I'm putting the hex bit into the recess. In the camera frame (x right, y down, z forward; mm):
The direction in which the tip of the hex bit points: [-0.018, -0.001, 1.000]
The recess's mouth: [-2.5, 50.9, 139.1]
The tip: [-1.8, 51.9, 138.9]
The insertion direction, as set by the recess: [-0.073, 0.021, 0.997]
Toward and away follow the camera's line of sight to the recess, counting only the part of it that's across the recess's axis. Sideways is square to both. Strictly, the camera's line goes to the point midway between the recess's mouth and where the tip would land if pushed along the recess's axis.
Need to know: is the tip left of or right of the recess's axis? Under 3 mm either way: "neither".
neither

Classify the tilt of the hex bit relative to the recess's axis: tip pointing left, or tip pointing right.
Right

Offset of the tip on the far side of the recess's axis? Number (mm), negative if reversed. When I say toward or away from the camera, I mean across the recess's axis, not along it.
1

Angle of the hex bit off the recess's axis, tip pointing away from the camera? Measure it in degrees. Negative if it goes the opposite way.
-1
